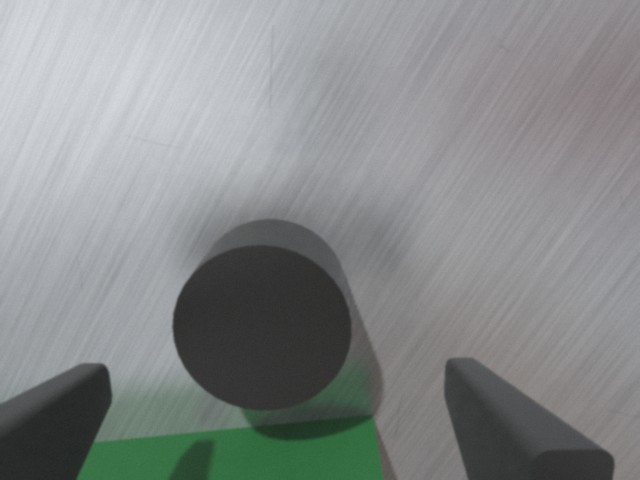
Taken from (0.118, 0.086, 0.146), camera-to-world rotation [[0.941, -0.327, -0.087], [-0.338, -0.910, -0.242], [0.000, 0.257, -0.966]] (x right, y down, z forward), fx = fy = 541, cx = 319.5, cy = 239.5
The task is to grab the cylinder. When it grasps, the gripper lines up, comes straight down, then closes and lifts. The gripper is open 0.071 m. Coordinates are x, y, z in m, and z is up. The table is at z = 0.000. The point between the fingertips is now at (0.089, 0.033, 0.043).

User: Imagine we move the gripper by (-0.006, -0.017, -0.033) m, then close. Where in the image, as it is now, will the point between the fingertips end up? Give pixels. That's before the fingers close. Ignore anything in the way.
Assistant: (286, 378)

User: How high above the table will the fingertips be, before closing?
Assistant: 0.010 m

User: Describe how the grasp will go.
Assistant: It slips out as the fingers close.

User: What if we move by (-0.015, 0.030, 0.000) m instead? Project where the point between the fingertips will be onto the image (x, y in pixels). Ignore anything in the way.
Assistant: (154, 277)

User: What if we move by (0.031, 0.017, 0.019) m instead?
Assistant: (406, 296)

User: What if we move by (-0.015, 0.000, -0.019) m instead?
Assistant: (225, 362)

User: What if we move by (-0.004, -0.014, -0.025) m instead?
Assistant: (289, 382)

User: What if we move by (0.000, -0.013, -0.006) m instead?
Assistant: (299, 416)

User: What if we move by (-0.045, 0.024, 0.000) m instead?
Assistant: (34, 350)
